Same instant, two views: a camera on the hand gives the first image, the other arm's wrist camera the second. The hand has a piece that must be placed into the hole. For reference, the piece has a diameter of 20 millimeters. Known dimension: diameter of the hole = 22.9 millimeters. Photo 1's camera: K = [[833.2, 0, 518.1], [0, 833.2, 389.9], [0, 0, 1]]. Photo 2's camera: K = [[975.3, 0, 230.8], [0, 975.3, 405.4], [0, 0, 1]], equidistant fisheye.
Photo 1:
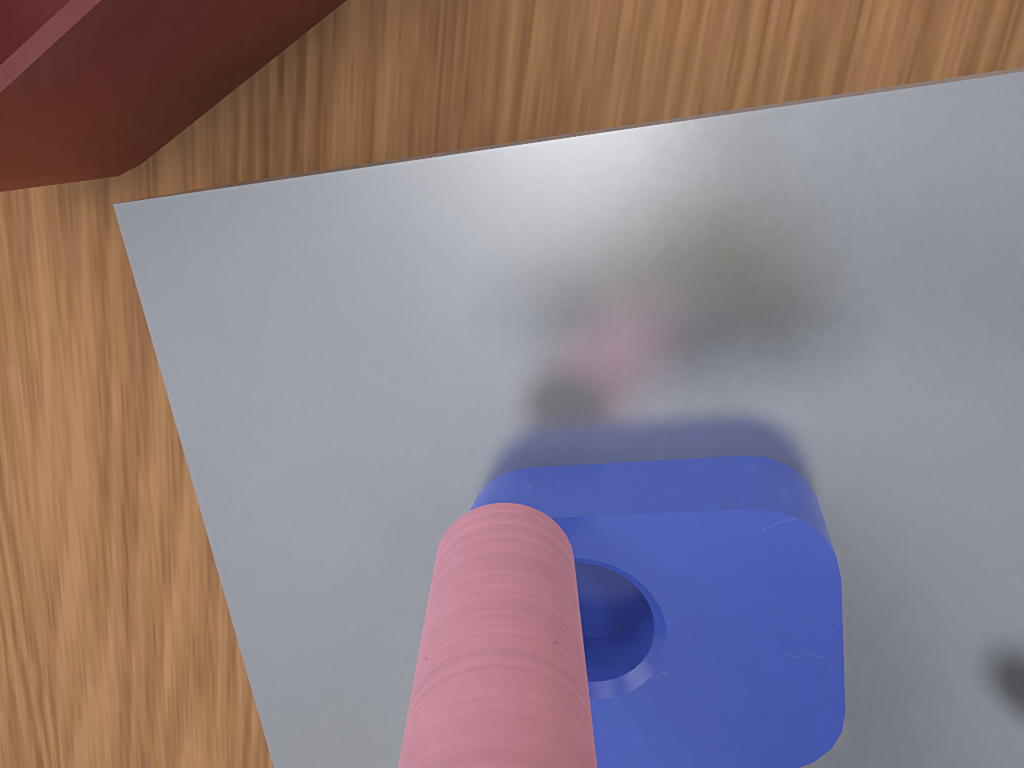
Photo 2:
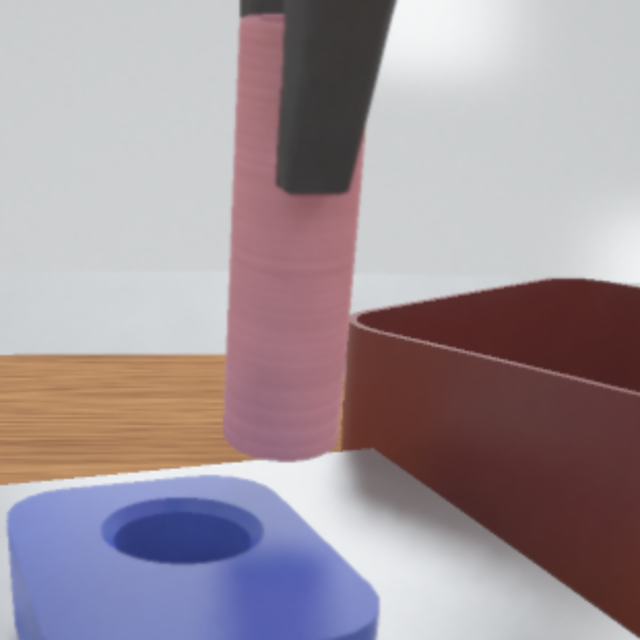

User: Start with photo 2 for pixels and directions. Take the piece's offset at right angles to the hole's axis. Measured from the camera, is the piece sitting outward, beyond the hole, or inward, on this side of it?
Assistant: Outward

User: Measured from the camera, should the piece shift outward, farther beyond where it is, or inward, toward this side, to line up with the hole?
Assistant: Inward

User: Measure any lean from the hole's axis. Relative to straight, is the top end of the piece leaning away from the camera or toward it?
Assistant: It leans 11 degrees toward the camera.

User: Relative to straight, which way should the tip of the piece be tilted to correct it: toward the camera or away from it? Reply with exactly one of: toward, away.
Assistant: toward

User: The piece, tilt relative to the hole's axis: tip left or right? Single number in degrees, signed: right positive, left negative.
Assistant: -1

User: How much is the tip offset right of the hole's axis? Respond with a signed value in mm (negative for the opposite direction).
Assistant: 16

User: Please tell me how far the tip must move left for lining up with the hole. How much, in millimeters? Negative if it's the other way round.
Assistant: 16

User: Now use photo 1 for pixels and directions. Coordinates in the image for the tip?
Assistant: x=505, y=564

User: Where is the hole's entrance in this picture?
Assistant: x=583, y=631

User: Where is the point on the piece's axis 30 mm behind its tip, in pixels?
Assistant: x=500, y=710

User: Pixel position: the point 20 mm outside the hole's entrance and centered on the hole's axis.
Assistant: x=566, y=714

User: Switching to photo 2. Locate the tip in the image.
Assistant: x=280, y=432

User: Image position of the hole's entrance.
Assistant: x=182, y=528

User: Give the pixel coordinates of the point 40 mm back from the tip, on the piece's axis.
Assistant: x=295, y=209

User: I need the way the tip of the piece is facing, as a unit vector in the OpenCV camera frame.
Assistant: [-0.04, 0.89, 0.46]

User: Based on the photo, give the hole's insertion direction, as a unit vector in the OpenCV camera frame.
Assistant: [-0.02, 0.96, 0.29]

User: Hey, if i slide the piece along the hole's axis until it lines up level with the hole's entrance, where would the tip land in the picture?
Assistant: x=277, y=498

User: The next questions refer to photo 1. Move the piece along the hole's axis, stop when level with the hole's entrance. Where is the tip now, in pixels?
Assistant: x=520, y=524

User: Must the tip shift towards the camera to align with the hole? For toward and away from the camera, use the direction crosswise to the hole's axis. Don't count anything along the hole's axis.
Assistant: No

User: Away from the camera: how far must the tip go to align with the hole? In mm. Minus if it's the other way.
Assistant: 16
